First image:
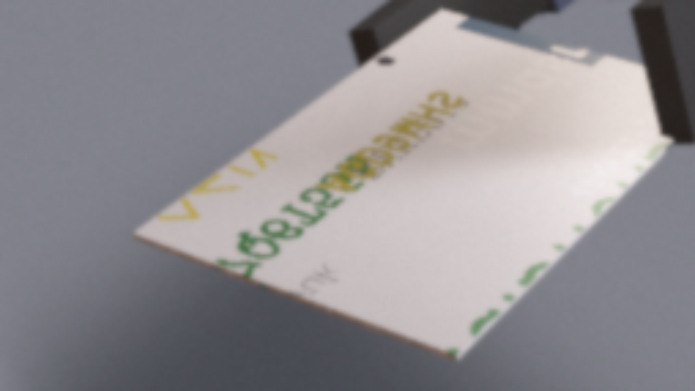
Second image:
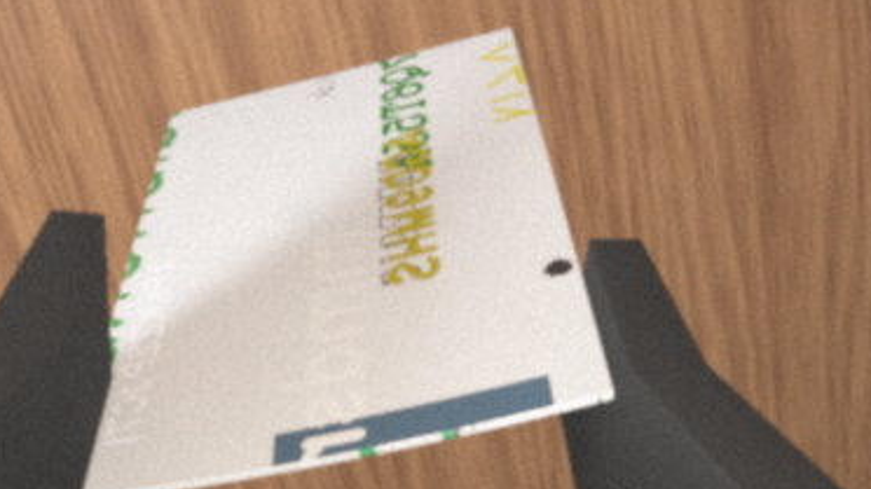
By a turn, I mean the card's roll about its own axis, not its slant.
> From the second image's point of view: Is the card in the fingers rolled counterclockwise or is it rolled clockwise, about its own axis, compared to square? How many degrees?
19 deg counterclockwise

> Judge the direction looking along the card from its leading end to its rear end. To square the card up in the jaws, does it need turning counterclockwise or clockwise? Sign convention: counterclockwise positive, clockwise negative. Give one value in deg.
+19

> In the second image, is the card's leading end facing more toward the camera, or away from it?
Away

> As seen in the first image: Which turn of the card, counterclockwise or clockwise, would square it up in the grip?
Counterclockwise
